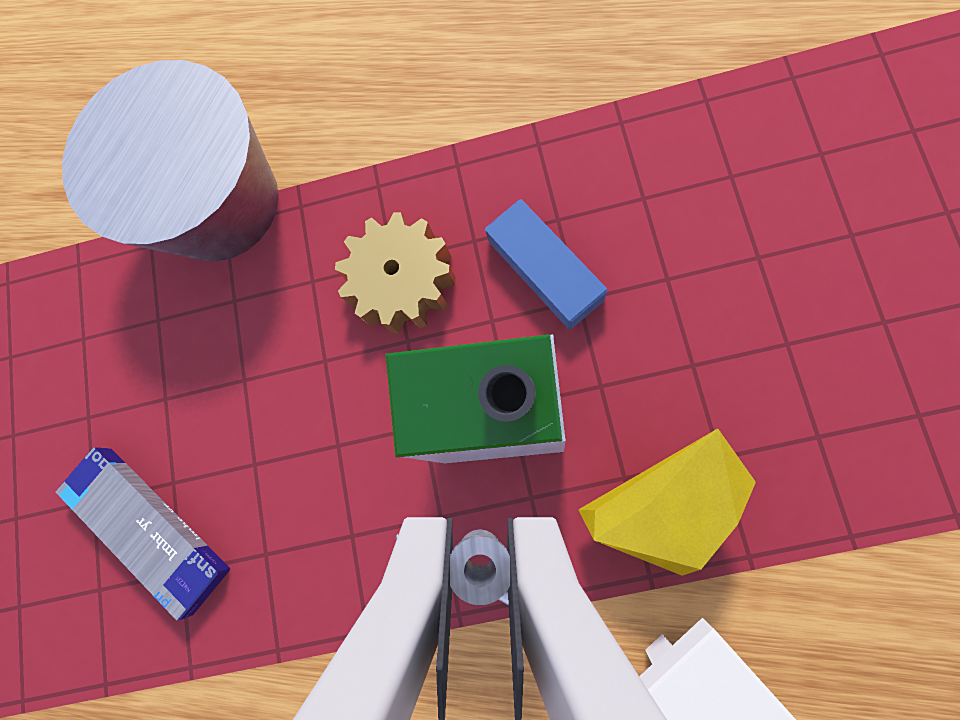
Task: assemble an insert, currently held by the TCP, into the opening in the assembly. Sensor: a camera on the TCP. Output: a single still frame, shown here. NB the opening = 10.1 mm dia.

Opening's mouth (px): (506, 393)
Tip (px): (480, 551)
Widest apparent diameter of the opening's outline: 40 px
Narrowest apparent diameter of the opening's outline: 40 px
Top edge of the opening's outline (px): (506, 373)
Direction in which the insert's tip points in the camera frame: [0.00, 0.11, 0.99]
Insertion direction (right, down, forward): [0.11, 0.06, 0.99]
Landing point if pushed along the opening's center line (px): (491, 524)
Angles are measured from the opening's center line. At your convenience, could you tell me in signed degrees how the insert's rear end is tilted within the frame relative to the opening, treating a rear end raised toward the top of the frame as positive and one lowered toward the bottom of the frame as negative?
+3°
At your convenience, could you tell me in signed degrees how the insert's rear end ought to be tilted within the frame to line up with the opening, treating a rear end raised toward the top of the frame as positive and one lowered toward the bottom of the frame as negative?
-3°
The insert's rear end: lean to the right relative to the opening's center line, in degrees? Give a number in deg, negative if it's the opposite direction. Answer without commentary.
7
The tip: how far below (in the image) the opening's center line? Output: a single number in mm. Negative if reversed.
32.6
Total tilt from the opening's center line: 7°
